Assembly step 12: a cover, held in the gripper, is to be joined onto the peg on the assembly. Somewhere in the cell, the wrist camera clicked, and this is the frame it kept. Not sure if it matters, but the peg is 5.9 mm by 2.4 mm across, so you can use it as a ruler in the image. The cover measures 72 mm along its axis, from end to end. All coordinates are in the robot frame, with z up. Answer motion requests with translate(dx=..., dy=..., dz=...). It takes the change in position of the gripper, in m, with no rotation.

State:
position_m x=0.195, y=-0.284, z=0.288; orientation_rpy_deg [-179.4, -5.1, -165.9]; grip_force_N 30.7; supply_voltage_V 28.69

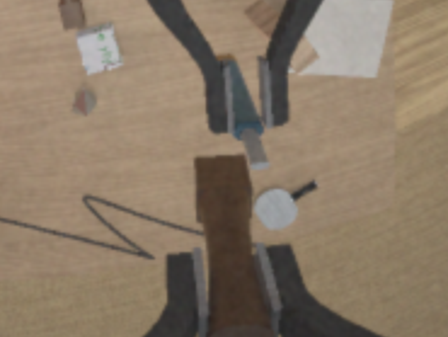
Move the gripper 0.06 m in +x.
translate(dx=0.060, dy=0.000, dz=0.000)
